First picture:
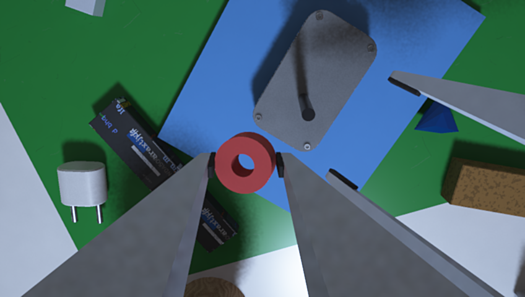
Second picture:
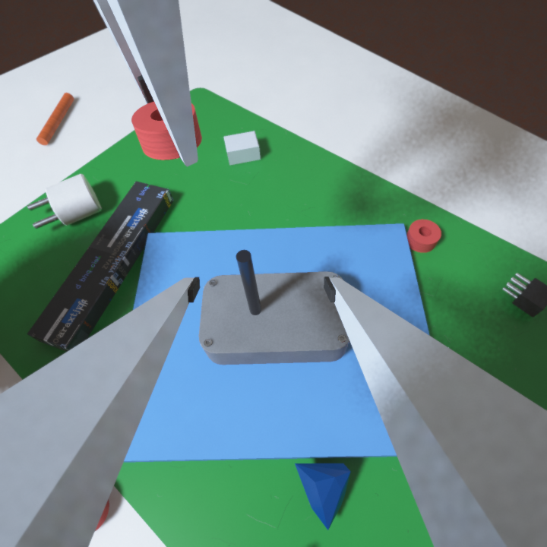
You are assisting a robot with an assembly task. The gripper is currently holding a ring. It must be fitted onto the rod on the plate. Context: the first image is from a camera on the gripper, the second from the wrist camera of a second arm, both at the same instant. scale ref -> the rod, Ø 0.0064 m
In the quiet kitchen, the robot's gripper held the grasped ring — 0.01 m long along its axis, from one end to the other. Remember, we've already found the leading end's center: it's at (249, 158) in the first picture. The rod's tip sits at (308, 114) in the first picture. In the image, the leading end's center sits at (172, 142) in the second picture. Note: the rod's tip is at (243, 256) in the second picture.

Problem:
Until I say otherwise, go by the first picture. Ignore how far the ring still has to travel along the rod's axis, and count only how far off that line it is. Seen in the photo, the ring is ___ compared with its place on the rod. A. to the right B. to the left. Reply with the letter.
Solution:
B
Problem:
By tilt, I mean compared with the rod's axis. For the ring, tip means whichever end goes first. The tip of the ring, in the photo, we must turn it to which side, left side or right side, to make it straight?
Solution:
left
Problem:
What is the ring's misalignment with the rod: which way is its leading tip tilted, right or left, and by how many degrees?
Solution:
Right, 8.0 degrees
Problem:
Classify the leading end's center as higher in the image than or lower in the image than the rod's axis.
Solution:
lower
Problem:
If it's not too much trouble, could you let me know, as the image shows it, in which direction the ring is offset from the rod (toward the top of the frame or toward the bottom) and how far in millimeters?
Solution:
Toward the bottom of the frame, 8 mm
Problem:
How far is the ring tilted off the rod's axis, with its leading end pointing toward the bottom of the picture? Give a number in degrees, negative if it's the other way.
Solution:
+3.0
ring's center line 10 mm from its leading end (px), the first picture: (242, 165)
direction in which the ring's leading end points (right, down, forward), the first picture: [0.20, -0.21, 0.96]
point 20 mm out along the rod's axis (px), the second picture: (237, 226)
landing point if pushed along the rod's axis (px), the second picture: (201, 226)
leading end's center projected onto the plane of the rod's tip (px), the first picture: (258, 130)
